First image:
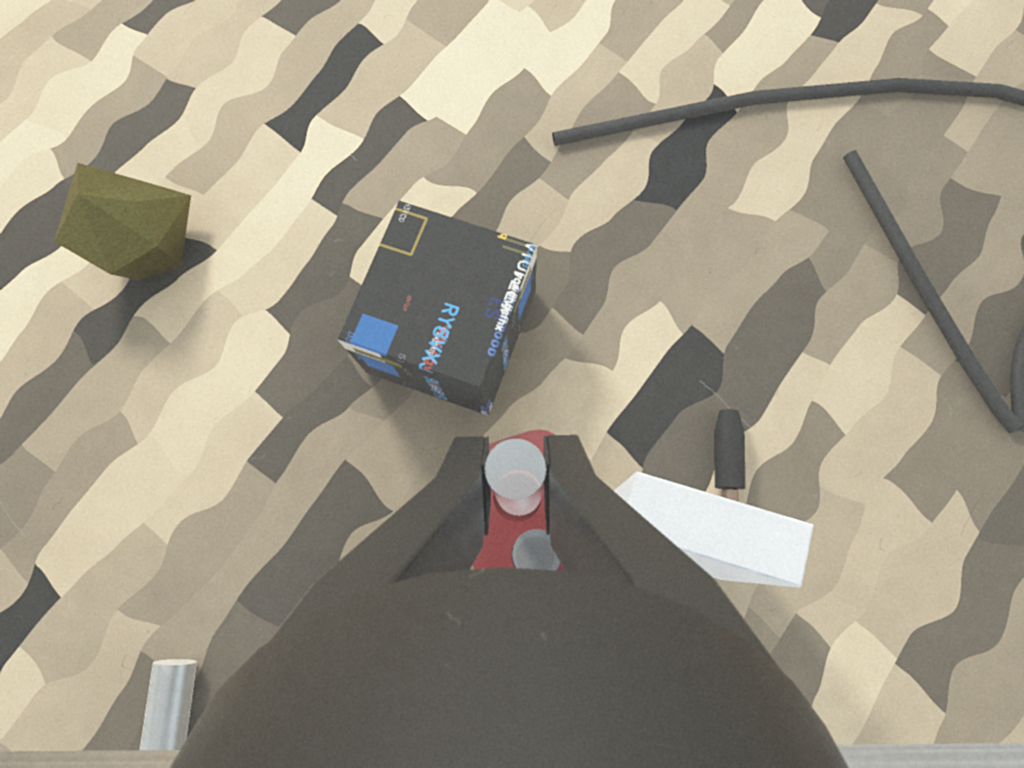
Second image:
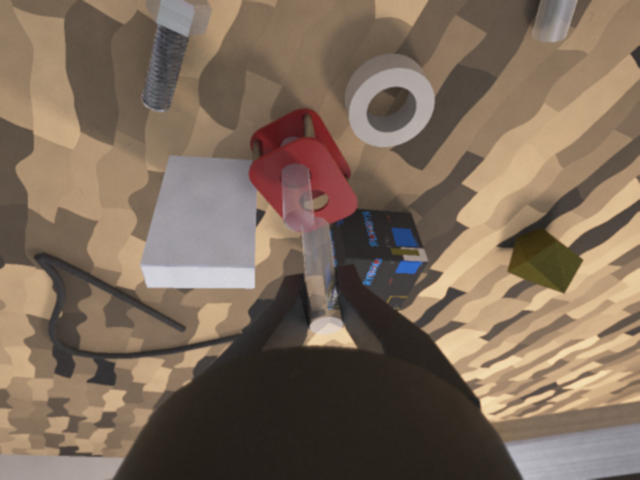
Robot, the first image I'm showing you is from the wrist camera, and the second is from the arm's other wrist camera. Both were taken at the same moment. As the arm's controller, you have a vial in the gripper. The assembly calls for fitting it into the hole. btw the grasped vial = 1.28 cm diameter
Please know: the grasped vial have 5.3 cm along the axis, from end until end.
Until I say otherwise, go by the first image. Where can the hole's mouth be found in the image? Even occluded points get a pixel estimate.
(517, 497)

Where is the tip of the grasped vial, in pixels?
(519, 492)

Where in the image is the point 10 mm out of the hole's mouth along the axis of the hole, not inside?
(516, 494)

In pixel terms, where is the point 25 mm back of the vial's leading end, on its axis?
(517, 483)

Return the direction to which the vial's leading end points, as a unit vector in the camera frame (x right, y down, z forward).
[0.02, 0.25, 0.97]

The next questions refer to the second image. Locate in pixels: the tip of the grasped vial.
(315, 225)

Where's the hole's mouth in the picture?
(313, 201)

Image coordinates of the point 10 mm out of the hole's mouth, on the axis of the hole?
(315, 215)

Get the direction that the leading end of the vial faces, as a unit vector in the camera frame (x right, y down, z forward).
[-0.09, -0.74, 0.67]

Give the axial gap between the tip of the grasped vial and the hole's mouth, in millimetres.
17.0 mm

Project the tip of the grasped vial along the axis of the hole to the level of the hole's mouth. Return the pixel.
(312, 201)

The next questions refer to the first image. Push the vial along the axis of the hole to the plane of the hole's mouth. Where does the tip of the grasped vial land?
(519, 498)

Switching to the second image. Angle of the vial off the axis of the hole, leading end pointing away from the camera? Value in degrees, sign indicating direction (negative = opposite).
0

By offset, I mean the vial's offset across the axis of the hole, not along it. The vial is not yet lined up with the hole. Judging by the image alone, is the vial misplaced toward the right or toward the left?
Toward the left

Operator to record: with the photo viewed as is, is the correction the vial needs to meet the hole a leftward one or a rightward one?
Rightward

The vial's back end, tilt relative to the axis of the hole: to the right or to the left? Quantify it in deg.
0°

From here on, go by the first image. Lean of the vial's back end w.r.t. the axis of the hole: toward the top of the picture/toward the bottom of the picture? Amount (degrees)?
0°
